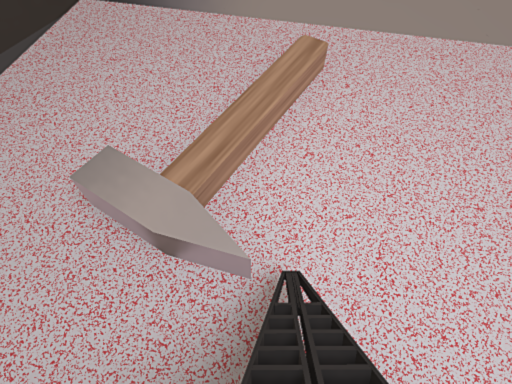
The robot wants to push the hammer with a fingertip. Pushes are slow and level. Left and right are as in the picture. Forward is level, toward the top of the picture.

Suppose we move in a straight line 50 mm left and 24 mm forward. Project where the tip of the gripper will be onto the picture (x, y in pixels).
[198, 233]

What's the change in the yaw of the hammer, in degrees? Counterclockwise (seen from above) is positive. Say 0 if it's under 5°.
-10
